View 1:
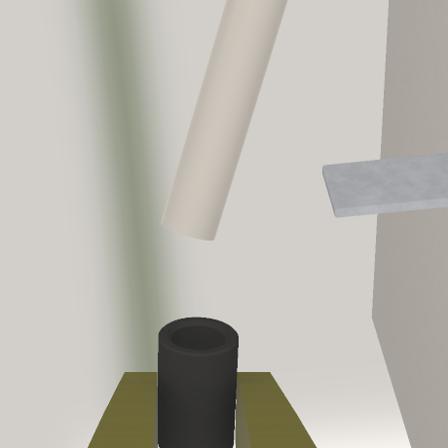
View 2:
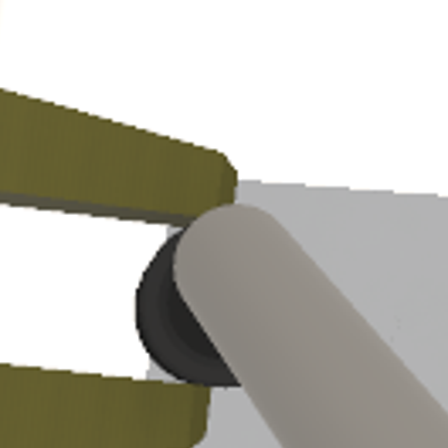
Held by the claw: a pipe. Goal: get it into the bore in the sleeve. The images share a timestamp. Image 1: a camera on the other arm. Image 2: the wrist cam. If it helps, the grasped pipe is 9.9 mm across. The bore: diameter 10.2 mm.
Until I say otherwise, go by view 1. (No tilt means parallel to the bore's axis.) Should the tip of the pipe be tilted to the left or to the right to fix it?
The tip should be tilted to the right.

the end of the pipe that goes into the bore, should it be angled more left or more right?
right
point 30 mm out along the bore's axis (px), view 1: (202, 179)

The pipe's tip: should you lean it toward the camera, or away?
away
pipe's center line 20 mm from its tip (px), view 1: (220, 121)
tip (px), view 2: (234, 263)
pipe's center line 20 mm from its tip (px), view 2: (285, 330)

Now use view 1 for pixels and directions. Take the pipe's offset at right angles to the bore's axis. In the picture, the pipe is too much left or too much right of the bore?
Too much left
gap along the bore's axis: 21 mm

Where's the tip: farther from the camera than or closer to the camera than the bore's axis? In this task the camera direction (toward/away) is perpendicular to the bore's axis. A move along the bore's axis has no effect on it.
closer

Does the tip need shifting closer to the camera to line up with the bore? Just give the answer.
no
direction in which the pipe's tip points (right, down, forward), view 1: [-0.28, 0.94, 0.18]
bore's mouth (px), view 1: (198, 334)
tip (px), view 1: (187, 231)
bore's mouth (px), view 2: (225, 301)
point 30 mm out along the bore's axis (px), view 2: (245, 290)
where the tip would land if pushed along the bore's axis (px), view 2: (220, 273)
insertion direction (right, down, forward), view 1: [-0.01, 0.93, 0.36]
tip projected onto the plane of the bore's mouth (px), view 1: (185, 336)

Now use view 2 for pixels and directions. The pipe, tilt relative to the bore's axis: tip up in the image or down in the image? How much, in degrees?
16° up

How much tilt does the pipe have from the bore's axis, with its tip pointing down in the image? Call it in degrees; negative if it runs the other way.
-16
